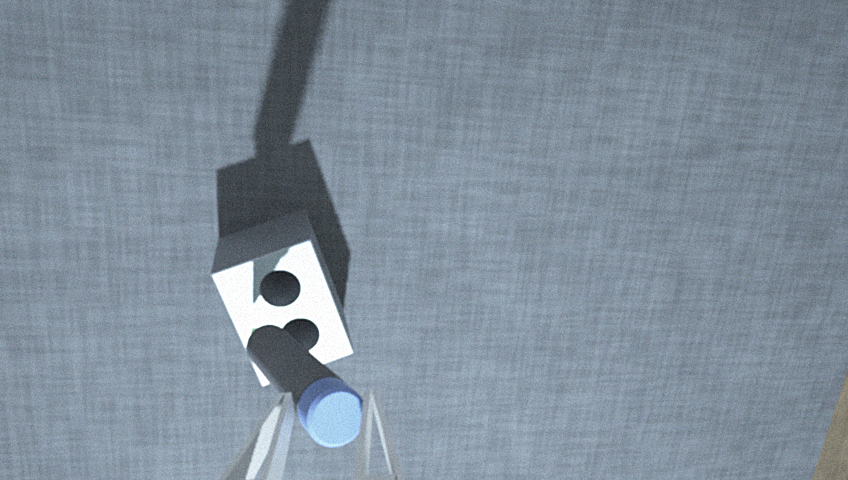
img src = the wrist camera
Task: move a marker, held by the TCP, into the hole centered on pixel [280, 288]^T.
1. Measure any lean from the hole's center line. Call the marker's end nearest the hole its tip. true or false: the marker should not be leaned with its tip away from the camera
true

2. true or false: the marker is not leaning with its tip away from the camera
false

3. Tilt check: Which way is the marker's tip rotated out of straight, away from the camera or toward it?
The tip is rotated 13° away from the camera.

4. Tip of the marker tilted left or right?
Left

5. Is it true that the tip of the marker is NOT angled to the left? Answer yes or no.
no

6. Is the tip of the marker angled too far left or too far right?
Too far left

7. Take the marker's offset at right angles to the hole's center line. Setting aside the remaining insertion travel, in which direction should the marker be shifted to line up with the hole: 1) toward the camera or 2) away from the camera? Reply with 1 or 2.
1

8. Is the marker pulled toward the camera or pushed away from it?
pushed

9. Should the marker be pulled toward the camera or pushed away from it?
pulled

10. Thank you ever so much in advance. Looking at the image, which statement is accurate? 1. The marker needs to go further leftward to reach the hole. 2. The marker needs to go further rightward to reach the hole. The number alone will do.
2

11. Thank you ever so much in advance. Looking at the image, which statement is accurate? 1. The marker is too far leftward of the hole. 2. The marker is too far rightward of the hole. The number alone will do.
1

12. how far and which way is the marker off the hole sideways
10 mm left
